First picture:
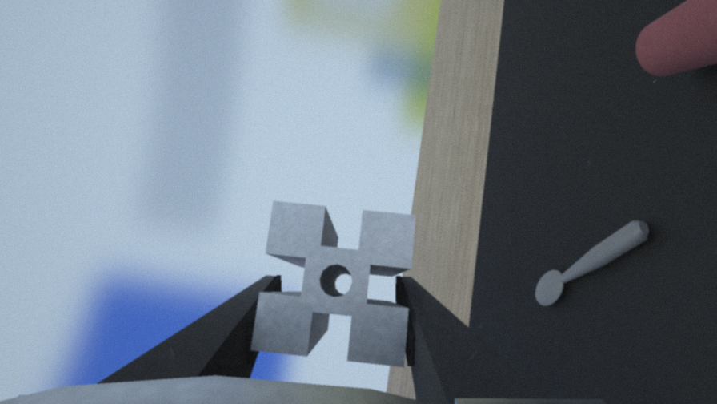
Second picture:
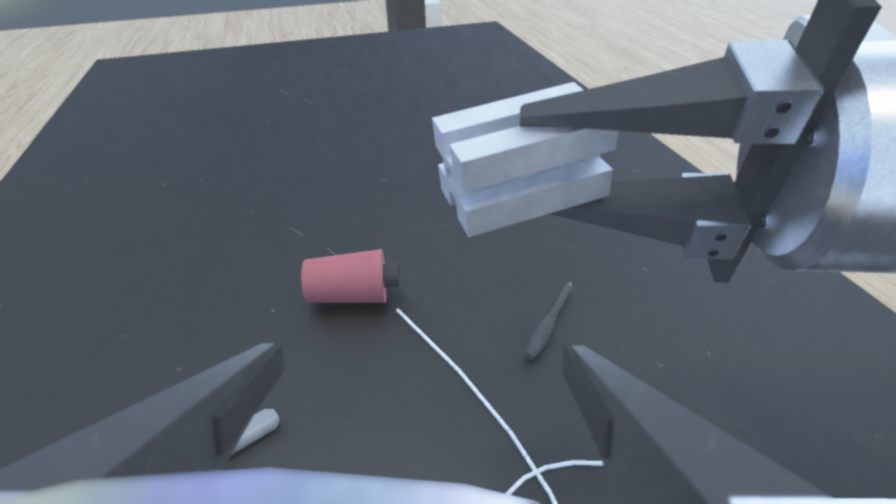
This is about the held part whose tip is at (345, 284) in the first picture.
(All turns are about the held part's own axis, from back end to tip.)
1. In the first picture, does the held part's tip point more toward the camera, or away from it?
Away
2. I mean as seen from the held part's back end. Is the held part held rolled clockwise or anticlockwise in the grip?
Clockwise
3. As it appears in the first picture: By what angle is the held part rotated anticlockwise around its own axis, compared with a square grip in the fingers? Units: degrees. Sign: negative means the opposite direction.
-6
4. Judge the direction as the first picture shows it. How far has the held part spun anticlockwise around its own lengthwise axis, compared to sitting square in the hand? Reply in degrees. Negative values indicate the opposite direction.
-6
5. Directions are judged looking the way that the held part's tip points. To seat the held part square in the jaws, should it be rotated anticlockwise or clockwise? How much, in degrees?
Anticlockwise, 6°
